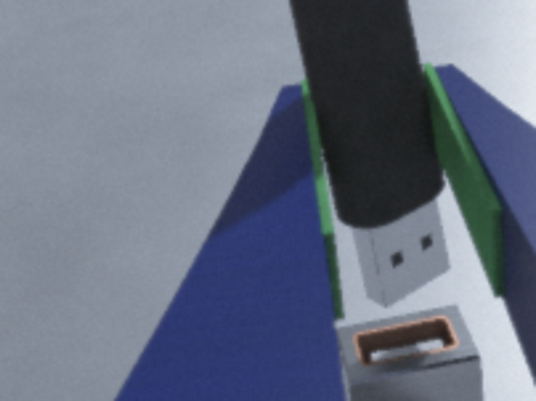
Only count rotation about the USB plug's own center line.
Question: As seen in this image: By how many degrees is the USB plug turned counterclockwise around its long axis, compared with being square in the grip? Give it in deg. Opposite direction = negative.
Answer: 30

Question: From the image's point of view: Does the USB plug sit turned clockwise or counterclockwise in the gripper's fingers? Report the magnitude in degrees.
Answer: counterclockwise, 30 degrees
